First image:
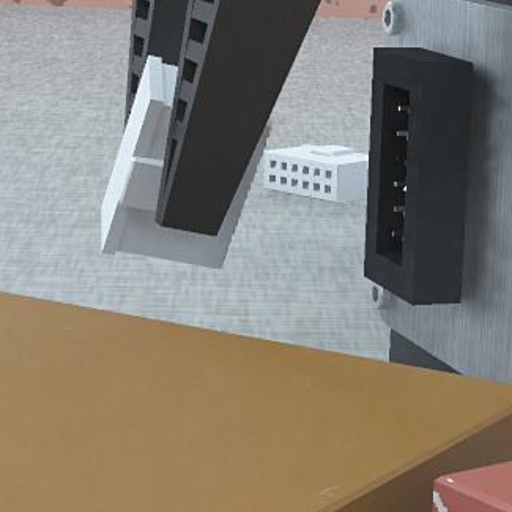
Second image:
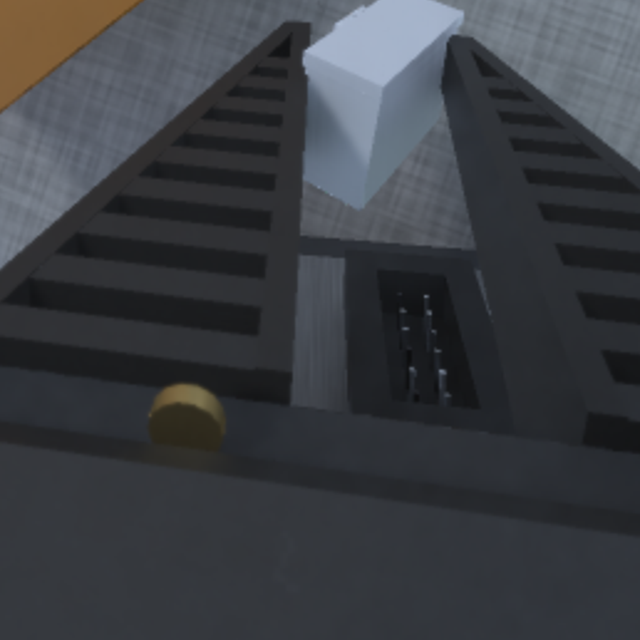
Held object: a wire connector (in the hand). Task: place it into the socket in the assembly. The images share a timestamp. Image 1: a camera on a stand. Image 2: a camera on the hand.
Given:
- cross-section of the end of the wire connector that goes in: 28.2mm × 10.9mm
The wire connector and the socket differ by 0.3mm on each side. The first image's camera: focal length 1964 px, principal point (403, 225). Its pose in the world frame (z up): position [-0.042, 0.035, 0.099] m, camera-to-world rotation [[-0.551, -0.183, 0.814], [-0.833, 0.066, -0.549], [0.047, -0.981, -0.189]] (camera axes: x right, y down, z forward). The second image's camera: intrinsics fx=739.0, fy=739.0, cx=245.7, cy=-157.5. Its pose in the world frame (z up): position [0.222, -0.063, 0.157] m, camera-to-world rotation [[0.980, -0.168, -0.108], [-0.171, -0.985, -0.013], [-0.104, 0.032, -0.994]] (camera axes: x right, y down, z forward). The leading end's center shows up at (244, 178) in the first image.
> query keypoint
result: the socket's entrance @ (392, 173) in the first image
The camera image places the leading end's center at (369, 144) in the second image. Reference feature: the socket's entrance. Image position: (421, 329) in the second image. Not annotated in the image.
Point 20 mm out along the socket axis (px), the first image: (277, 176)
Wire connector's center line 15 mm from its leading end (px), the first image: (150, 160)
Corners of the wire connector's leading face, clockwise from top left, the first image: (267, 85), (273, 127), (221, 269), (217, 226)
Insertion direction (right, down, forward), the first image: [0.92, -0.03, 0.38]
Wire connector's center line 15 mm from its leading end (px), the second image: (386, 54)
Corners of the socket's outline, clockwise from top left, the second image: (376, 268), (445, 274), (481, 409), (391, 400)
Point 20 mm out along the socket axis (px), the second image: (425, 199)
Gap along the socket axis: 28.3 mm
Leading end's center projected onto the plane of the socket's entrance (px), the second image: (364, 330)
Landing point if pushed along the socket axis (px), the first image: (413, 175)

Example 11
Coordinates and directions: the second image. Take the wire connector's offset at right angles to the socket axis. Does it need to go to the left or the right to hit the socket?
right

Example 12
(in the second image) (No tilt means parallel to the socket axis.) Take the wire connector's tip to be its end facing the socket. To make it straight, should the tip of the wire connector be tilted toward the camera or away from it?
The tip should be tilted 10° toward the camera.

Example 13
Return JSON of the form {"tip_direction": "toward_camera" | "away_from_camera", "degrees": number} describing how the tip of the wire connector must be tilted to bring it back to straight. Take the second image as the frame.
{"tip_direction": "toward_camera", "degrees": 10}

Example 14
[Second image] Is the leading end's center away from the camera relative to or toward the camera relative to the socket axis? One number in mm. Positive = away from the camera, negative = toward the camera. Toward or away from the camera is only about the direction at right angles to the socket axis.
-2.2

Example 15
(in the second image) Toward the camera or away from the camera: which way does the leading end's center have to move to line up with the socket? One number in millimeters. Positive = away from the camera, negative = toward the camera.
2.2

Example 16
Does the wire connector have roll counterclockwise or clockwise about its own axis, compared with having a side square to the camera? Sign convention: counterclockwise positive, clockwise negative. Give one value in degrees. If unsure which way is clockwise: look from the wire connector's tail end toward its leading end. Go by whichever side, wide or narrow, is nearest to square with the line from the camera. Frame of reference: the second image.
-20

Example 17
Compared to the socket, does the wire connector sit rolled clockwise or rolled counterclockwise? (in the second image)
Clockwise

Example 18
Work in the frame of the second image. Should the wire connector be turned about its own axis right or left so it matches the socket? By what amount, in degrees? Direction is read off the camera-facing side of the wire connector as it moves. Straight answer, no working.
Right, 29°

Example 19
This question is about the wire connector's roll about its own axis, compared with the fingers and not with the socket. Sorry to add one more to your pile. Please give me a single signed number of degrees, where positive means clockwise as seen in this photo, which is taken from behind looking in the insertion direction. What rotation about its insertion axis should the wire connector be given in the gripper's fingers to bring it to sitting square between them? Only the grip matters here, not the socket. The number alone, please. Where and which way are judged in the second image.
-29
